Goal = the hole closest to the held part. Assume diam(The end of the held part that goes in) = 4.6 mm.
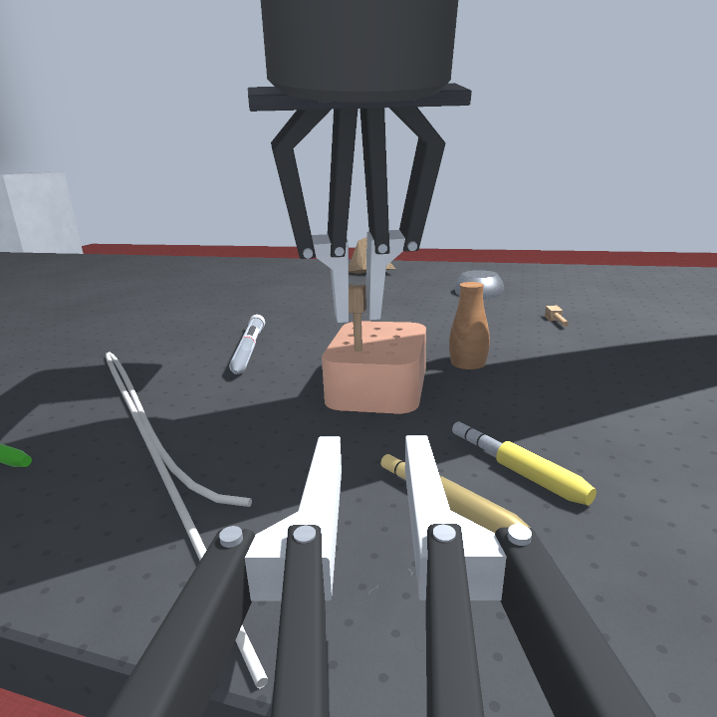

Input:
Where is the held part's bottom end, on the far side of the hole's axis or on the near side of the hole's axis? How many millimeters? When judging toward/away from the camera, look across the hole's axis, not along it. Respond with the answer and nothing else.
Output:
near side, 1.0 mm
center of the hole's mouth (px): (365, 352)
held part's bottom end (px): (358, 350)
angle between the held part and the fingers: 14 deg
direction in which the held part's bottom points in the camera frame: [0.04, 0.93, 0.37]
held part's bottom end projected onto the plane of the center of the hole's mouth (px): (358, 353)
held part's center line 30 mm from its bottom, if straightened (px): (356, 297)
